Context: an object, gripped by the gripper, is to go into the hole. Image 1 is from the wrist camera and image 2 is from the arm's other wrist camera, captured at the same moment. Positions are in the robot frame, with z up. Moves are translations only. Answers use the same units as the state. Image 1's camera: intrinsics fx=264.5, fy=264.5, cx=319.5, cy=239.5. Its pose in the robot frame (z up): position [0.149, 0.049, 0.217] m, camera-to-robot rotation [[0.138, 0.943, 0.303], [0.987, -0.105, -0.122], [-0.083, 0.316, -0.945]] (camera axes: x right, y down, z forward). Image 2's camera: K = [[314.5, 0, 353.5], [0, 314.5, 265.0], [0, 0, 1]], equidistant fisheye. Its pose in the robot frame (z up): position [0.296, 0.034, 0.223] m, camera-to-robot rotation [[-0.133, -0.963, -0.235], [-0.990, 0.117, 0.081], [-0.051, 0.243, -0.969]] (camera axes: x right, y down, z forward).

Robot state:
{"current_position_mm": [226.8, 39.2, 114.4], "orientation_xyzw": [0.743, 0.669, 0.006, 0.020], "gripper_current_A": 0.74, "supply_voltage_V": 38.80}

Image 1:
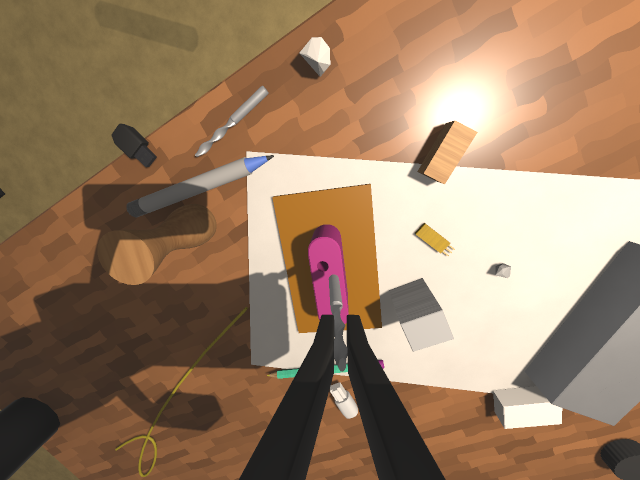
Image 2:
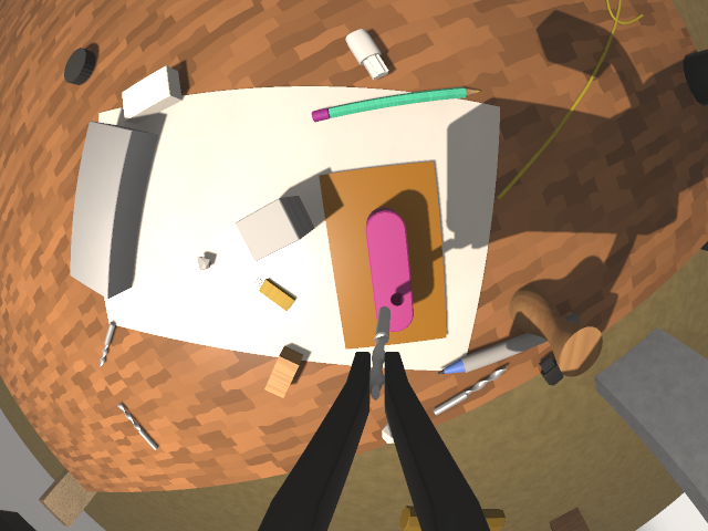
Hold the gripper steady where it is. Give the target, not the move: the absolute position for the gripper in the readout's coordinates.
[226.8, 39.2, 114.4]
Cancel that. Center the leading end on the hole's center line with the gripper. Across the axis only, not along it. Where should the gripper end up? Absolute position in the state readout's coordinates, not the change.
[225.9, 30.5, 114.4]
